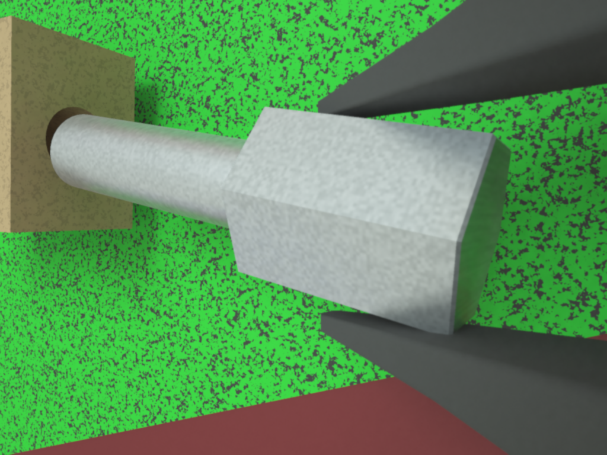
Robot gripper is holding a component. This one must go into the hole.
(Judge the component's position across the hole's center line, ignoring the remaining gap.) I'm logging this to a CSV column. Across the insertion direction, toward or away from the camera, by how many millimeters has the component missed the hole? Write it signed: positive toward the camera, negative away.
5.0
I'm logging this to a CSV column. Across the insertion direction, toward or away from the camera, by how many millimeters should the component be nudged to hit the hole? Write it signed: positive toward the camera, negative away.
-5.0
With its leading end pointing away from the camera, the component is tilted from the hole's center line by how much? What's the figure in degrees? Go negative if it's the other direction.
2
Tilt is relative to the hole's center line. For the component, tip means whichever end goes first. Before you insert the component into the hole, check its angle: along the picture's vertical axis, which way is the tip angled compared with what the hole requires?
Up
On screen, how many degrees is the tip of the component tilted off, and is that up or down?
9°, up
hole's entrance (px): (78, 142)
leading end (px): (84, 151)
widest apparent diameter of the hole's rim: 71 px
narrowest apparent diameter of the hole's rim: 60 px
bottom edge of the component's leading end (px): (85, 187)
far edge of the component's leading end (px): (114, 150)
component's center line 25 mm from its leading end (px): (160, 167)
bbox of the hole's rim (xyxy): [45, 106, 106, 177]
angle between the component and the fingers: 20°
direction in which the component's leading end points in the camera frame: [-0.86, -0.21, 0.47]
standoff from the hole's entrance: 8.6 mm
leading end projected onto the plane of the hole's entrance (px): (61, 152)
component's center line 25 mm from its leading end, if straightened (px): (162, 149)
